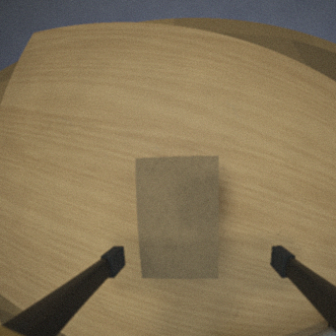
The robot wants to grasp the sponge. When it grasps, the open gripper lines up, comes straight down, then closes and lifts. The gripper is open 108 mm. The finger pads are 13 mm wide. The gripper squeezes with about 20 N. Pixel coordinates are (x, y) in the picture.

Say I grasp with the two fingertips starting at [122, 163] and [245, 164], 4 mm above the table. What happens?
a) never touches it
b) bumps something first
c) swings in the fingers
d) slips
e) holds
e
